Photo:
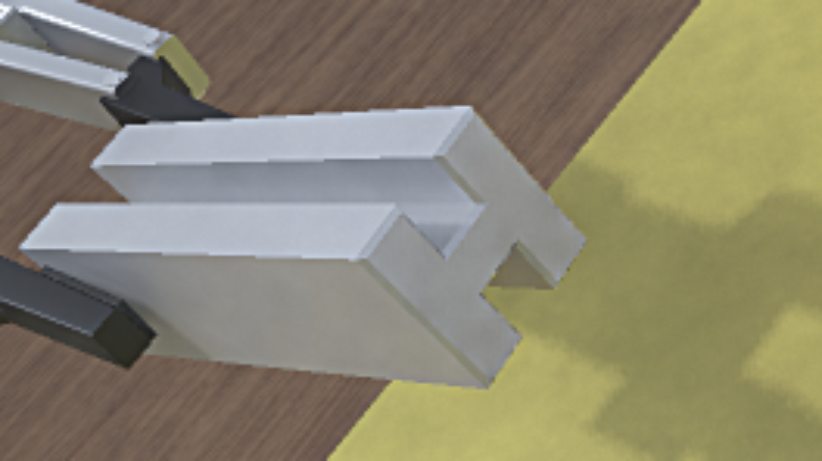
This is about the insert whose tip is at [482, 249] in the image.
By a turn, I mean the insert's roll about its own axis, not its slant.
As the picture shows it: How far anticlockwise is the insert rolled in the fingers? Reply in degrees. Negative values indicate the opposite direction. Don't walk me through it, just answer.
0

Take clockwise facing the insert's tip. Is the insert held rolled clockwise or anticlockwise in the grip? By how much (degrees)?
0°

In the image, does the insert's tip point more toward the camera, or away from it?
toward
